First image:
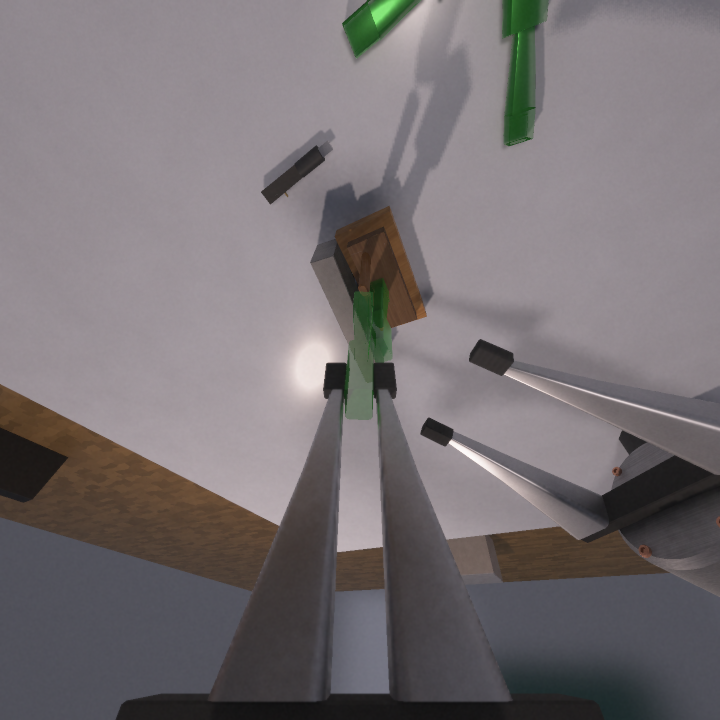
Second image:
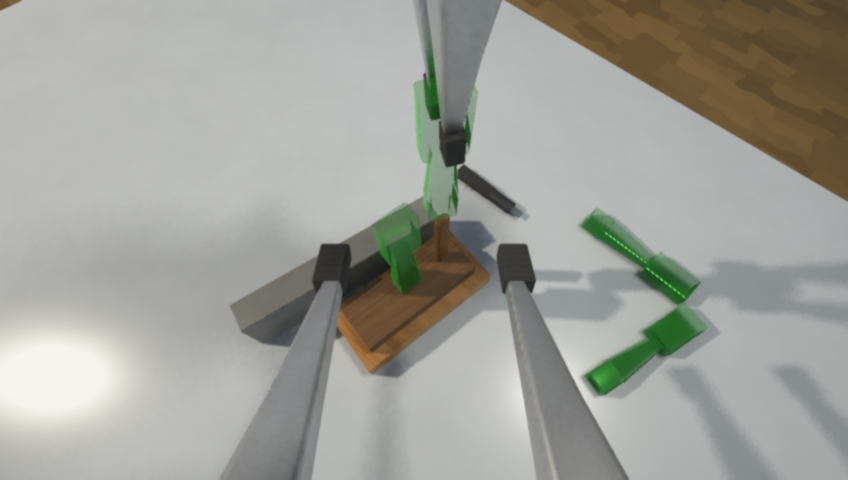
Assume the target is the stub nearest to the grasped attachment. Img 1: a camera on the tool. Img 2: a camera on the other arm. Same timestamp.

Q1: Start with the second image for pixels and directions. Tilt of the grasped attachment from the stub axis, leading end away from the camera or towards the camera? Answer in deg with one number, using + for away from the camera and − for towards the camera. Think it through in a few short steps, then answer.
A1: If it were straight, the grasped attachment would be seen about 30° from end-on
It's seen about 29° from end-on
Its back end leans 30 - 29 = 1° towards the camera, so its leading end points away from the camera
Answer: 1

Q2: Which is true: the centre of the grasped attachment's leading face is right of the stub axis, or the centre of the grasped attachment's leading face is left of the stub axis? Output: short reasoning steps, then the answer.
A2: Leading end at (440, 209), stub at (442, 218)
Gap along the axis ≈ 11.4 mm
Pushed straight on, it lands at (439, 220)
Its miss has a component of 2.3 px left
Scale that way ≈ 1.89 px/mm
Offset = 2.3 / 1.89 = 1.2 mm
Answer: left

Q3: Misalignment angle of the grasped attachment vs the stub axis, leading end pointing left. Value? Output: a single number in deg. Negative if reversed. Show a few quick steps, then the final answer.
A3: Leading end at (440, 209)
30 mm back along its center line: (441, 176)
If it were straight, that would be at (440, 175)
The difference has a component of 0.9 px right
At about 2.29 px/mm, that's 0.9 / 2.29 = 0.4 mm
Its back end leans asin(0.4 / 30) = 1° that way, so its leading end points left
Answer: 1

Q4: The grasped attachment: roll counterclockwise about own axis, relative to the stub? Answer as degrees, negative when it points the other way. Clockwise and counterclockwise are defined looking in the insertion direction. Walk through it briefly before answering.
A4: Across its leading end, its midline runs from (426, 212) to (454, 206)
Matched to the stub, that would run from (428, 217) to (451, 201)
So it's rolled about 24° clockwise
Answer: -24
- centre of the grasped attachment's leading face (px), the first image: (363, 302)
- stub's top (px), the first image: (363, 290)
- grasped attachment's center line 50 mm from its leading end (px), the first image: (361, 356)
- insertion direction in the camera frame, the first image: [0.05, -0.67, 0.74]
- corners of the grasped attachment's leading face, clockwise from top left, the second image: (423, 203), (450, 196), (457, 215), (428, 222)
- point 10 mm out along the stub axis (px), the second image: (442, 209)
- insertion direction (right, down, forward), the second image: [0.03, 0.43, 0.90]
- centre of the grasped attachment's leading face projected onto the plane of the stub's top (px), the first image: (364, 292)

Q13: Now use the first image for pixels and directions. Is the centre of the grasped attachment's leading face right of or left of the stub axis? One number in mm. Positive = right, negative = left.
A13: 0.6
